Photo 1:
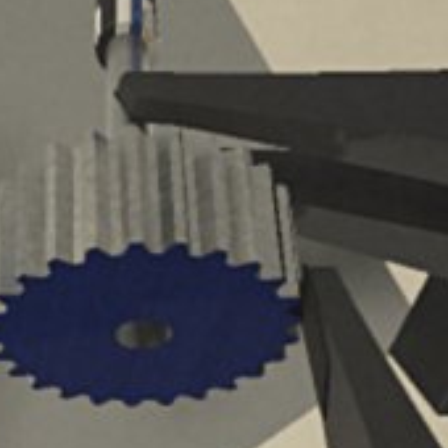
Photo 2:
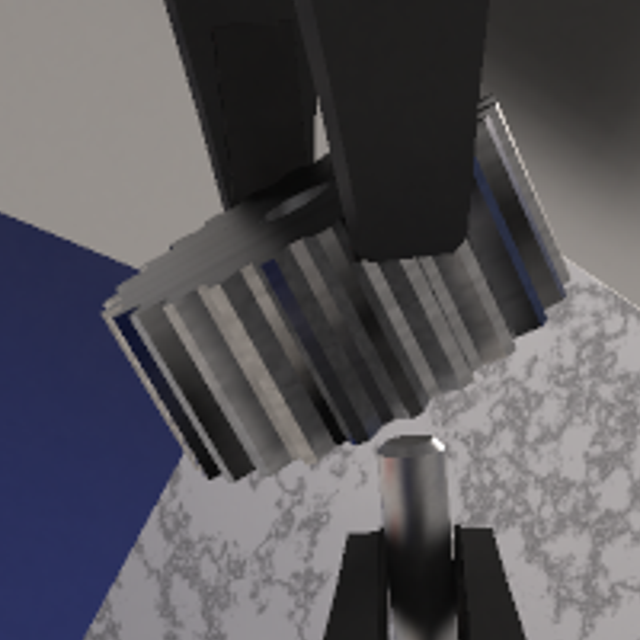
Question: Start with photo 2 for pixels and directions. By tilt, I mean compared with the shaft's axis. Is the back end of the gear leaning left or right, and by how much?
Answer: Left, 21.4°
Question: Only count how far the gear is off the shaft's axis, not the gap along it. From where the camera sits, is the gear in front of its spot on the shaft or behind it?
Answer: in front
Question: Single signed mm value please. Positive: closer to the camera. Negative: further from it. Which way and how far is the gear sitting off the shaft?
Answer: 1.8
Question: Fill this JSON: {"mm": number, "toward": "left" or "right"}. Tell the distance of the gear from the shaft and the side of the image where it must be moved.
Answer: {"mm": 2.9, "toward": "right"}
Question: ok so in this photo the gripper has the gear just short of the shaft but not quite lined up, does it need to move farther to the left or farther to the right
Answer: farther to the right
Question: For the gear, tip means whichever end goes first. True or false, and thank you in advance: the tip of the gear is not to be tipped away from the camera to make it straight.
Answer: True
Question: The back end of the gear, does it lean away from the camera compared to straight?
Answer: No
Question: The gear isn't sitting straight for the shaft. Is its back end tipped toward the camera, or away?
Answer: Toward
